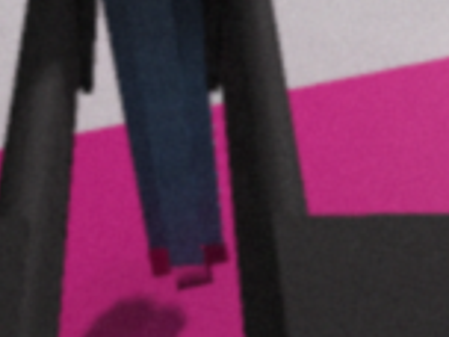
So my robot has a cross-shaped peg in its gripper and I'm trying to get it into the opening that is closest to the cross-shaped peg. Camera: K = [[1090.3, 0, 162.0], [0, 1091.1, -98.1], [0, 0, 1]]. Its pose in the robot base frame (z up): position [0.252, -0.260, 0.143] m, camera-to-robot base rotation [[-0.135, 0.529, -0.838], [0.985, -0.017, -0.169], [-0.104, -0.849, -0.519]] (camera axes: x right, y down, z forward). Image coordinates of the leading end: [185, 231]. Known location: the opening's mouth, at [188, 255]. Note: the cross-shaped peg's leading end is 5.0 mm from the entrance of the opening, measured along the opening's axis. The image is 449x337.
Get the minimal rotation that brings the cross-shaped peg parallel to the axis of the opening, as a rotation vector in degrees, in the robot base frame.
[3, -12, 0]
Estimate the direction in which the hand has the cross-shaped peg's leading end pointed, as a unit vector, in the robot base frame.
[-0.21, -0.04, -0.98]
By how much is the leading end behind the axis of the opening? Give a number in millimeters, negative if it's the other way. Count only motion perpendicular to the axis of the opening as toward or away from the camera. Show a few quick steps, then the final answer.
Leading end at [185, 231], opening at [188, 255]
Gap along the axis ≈ 5.0 mm
Pushed straight in, it lands at [188, 257]
Its miss has a component of 1.5 px toward the viewer
Scale that way ≈ 5.91 px/mm
Offset = 1.5 / 5.91 = 0.3 mm
So: -0.3
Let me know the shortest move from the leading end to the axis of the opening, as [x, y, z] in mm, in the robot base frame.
[-0.2, -0.1, 0.0]
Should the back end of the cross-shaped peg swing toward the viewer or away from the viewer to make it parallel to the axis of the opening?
Away
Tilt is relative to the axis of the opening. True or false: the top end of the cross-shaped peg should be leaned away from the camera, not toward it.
True
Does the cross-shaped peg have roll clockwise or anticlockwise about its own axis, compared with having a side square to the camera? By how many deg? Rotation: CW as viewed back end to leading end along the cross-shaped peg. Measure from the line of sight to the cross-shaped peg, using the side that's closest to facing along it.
Clockwise, 4 degrees
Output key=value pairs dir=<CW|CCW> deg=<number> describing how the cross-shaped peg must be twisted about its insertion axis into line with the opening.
dir=CCW deg=10
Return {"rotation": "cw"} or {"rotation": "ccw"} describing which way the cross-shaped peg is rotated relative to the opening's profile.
{"rotation": "cw"}
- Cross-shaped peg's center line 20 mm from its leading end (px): [173, 146]
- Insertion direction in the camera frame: [0.10, 0.85, 0.52]
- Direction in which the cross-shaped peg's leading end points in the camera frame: [0.09, 0.72, 0.69]
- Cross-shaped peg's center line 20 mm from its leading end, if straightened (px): [170, 118]
